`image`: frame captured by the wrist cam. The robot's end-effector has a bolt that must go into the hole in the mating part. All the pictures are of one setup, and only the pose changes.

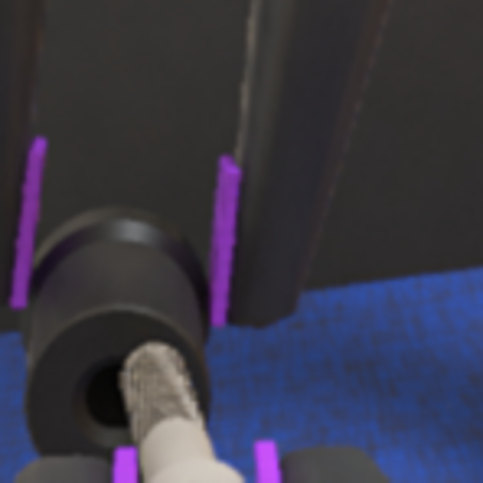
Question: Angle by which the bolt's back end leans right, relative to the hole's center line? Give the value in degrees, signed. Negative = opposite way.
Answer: +4
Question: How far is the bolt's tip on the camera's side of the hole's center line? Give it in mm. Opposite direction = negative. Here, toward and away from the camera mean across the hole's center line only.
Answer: +4
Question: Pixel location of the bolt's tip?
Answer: (153, 375)
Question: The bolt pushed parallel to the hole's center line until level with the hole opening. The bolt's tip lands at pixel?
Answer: (152, 359)

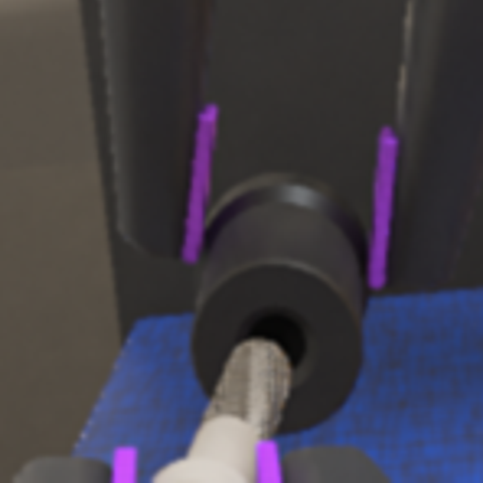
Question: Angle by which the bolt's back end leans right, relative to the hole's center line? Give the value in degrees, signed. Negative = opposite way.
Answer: -6
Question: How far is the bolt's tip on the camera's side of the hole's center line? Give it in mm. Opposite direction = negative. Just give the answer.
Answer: +3
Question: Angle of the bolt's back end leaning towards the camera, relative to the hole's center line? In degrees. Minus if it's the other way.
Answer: -1
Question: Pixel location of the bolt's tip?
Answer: (259, 372)
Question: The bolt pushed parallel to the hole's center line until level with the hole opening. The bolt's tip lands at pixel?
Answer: (266, 312)

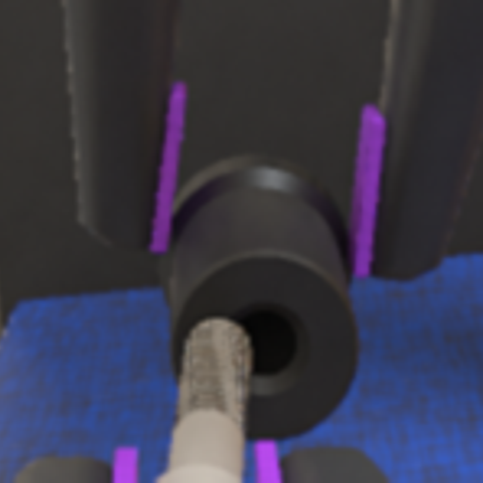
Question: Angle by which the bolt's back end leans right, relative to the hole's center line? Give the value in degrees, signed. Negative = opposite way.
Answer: -4
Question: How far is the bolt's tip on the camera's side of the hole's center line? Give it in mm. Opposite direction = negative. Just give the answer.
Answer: 0
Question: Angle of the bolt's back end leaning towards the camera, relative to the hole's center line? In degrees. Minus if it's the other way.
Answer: -4
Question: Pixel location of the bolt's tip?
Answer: (218, 349)
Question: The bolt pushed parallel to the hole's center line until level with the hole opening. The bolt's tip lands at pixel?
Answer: (218, 347)

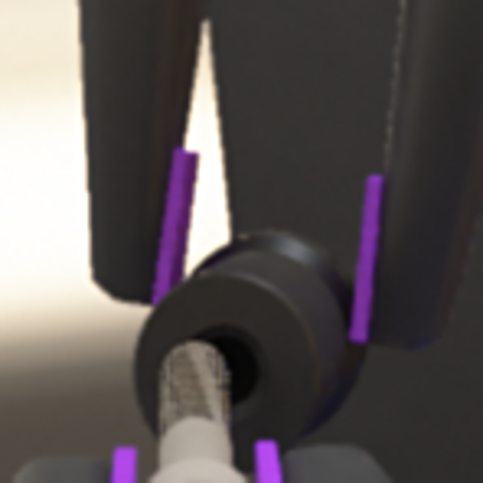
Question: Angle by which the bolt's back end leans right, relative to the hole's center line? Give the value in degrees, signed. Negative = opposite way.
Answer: +13
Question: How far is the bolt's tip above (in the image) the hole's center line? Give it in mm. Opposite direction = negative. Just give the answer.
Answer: 0
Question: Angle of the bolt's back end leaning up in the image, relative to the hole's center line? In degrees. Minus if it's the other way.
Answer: -12
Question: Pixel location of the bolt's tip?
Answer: (193, 374)
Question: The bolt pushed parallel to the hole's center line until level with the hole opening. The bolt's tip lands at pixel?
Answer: (197, 371)

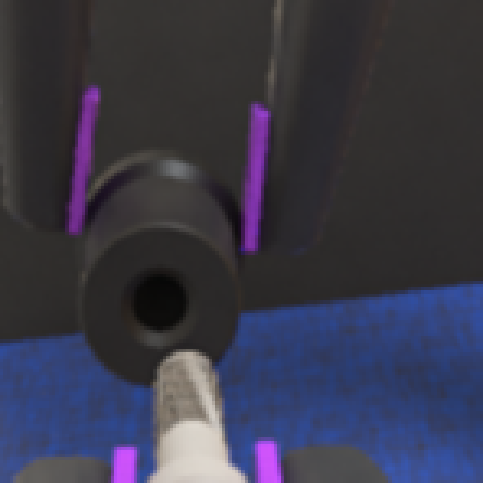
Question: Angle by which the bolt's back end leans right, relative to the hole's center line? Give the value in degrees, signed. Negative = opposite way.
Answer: +1
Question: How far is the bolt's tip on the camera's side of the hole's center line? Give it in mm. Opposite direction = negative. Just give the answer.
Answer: +1
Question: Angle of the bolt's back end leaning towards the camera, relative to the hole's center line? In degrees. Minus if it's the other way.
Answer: +1
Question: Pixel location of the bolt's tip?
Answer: (186, 383)
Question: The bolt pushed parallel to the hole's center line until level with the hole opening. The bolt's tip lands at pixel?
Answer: (183, 293)

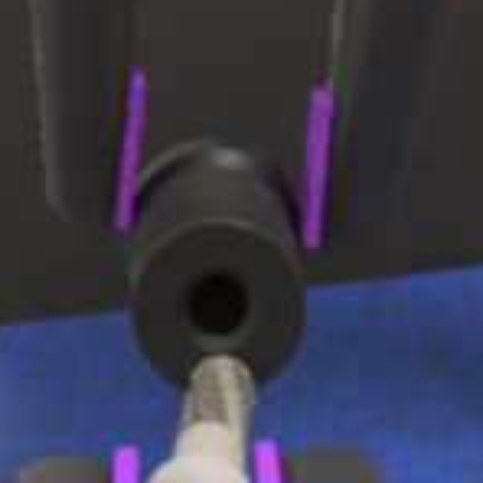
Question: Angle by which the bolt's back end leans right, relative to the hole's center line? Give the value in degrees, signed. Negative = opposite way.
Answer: -5
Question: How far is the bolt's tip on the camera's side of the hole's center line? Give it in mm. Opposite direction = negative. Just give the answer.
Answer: -3
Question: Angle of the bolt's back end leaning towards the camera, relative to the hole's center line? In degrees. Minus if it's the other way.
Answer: +3
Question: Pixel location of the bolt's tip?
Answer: (221, 388)
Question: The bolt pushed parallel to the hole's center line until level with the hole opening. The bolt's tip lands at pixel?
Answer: (218, 340)

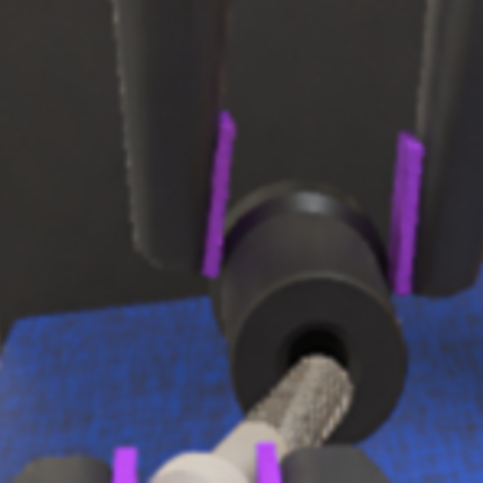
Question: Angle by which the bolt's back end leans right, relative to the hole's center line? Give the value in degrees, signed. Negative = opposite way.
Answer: -22
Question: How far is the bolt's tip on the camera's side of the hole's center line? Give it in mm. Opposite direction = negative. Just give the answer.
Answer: +2
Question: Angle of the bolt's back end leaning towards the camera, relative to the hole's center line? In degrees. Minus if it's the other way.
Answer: +8
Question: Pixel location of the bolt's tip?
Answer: (321, 389)
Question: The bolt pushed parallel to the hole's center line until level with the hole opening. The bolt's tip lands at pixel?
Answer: (310, 342)

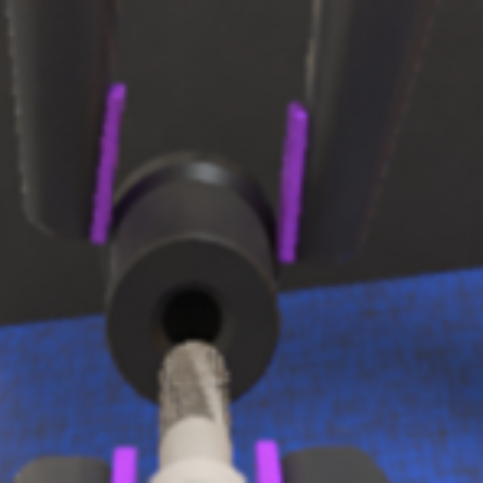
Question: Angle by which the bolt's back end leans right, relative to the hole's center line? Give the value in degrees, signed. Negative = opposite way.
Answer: 0
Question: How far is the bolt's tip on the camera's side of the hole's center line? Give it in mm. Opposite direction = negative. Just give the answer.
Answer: 0
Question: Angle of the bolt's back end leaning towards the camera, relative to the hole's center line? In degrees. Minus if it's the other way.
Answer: 0
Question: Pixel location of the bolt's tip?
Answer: (193, 374)
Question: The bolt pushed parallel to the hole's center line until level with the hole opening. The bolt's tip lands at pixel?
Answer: (192, 324)
